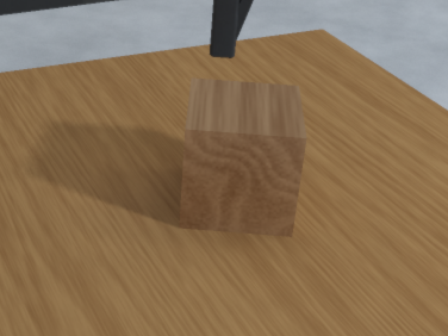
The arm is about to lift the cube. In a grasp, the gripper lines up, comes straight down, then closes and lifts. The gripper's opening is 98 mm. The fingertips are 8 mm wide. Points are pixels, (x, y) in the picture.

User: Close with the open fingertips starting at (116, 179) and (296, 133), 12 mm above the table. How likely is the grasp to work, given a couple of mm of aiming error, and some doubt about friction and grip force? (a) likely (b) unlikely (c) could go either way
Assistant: b
